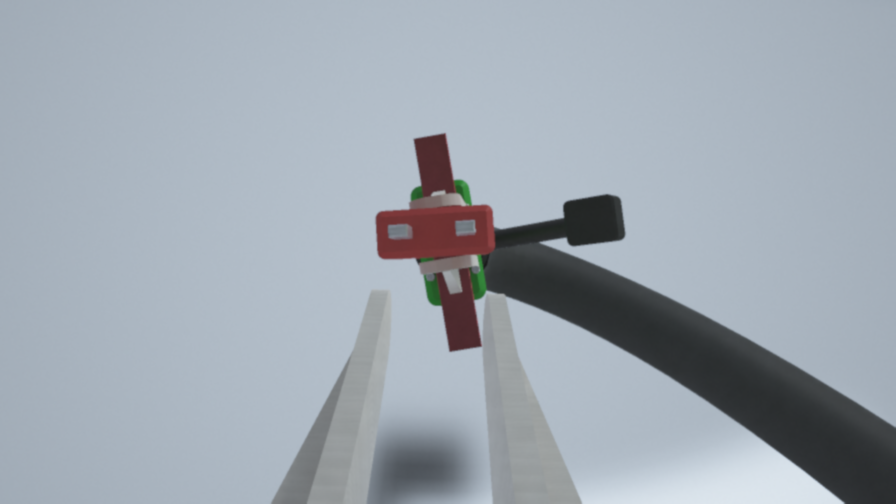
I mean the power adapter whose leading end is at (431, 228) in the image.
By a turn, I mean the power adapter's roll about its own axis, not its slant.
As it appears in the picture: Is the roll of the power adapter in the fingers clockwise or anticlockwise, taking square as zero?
clockwise
